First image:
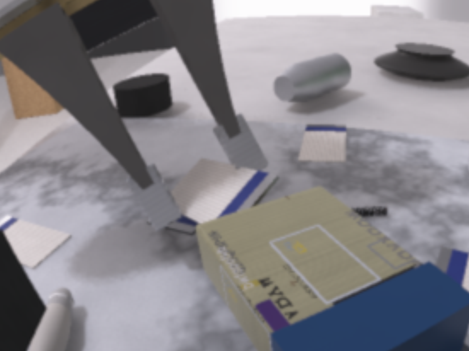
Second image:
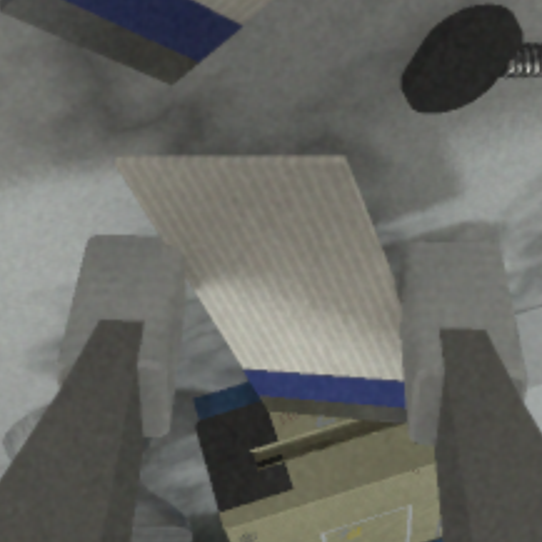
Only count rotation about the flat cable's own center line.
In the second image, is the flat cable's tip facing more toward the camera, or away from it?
away
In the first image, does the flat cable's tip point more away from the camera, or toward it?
toward
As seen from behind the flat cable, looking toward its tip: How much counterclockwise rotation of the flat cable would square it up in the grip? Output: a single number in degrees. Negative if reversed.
13
